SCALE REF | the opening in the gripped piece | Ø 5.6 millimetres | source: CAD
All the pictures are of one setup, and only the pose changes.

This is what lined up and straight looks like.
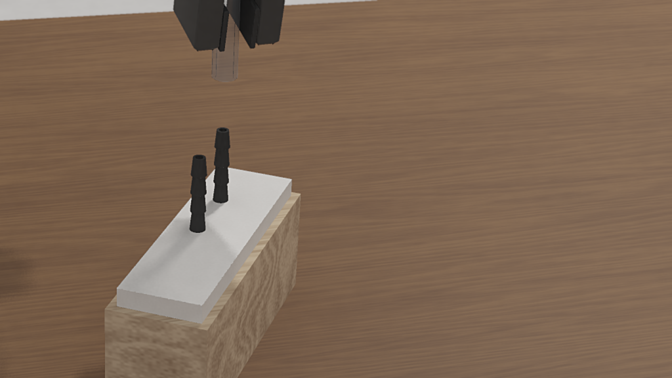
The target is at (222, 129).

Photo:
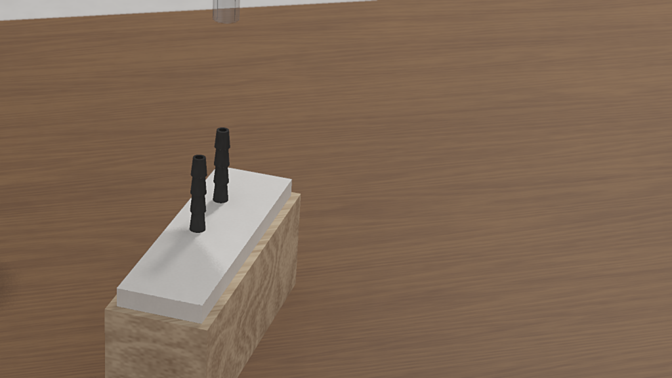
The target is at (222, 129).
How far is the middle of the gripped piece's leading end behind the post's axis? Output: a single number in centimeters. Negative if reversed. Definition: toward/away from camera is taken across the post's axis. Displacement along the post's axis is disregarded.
0.0
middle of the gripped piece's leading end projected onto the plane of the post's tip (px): (222, 129)
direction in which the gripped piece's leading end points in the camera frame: [-0.05, 0.91, 0.41]

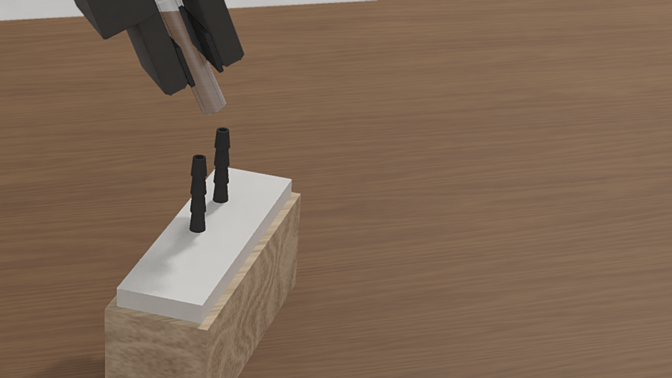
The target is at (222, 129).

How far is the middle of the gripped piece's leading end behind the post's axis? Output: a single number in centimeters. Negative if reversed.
-0.2
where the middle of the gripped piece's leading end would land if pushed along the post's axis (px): (213, 132)
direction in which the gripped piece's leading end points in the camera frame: [0.36, 0.84, 0.40]

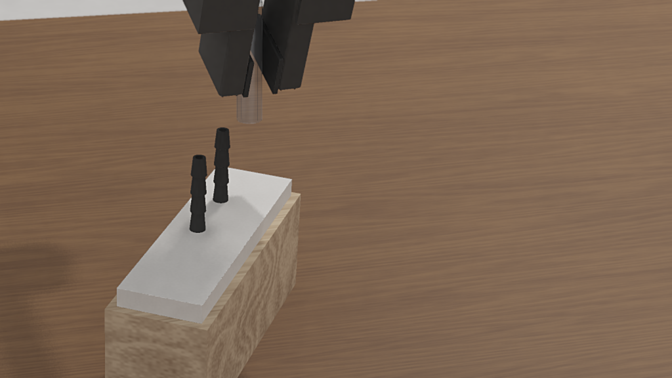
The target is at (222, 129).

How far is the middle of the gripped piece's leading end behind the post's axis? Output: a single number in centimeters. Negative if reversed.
0.7
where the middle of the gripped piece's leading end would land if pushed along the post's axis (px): (249, 122)
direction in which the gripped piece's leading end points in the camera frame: [-0.02, 0.94, 0.35]

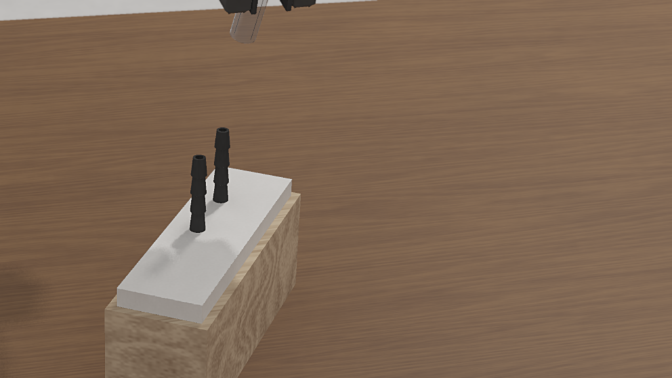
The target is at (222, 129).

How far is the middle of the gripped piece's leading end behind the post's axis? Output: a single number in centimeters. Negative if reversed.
-0.5
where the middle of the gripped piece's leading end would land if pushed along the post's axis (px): (238, 136)
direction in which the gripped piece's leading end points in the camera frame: [-0.29, 0.76, 0.59]

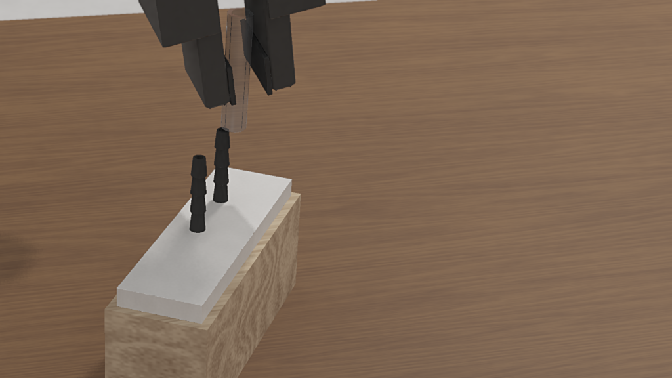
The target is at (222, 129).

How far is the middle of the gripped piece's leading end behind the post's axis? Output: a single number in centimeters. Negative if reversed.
0.2
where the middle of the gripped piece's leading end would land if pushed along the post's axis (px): (233, 127)
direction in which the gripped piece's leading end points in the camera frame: [-0.09, 0.88, 0.46]

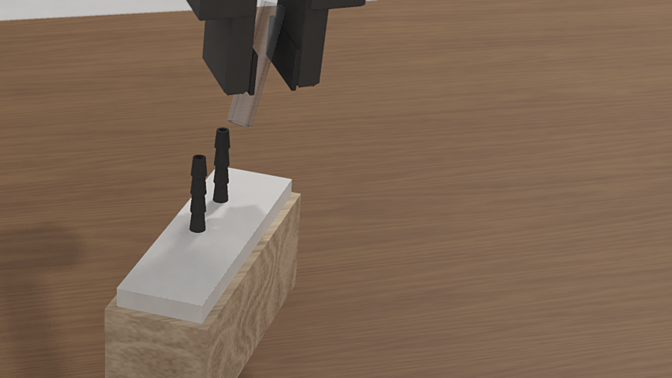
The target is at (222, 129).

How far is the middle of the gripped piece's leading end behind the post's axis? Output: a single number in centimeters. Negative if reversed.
-0.4
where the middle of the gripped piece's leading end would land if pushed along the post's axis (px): (239, 136)
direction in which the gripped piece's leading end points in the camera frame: [-0.28, 0.95, 0.15]

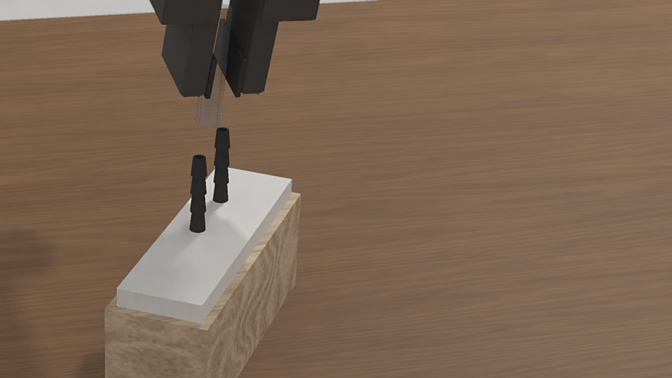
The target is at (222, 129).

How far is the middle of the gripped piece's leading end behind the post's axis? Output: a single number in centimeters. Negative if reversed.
0.2
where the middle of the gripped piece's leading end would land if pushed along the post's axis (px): (208, 126)
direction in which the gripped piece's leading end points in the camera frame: [-0.12, 0.90, 0.42]
